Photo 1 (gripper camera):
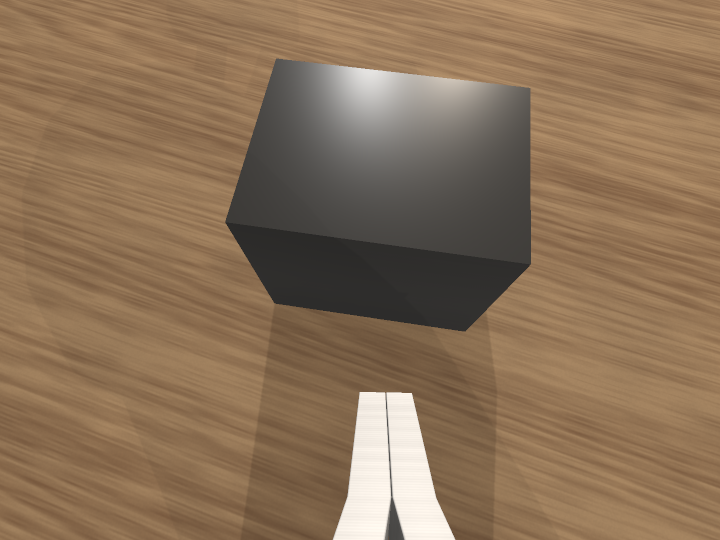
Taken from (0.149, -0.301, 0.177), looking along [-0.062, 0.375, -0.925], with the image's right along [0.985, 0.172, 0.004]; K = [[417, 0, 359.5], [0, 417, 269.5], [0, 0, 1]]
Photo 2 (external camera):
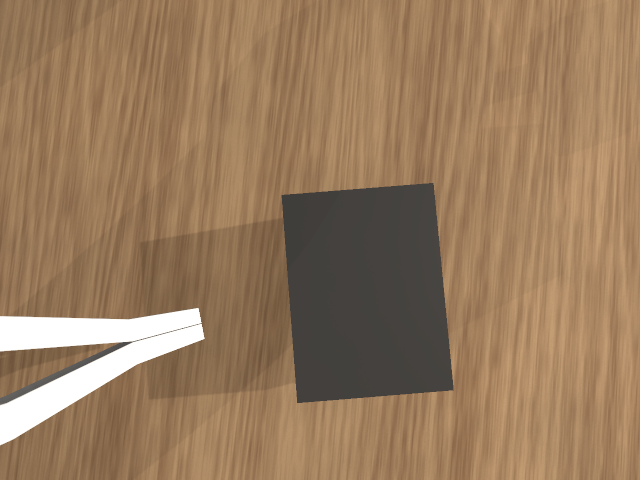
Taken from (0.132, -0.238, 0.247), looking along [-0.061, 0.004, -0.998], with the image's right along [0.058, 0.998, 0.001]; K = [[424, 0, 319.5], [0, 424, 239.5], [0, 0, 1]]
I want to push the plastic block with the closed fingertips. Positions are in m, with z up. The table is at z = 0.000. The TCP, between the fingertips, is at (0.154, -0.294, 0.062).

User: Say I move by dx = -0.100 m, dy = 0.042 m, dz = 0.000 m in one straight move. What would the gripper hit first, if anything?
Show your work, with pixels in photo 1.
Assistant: Path of the gripper's tip: (384, 415) to (88, 217)
Height above the table: 0.062 m to 0.062 m
Nothing is in the way.
Answer: Nothing
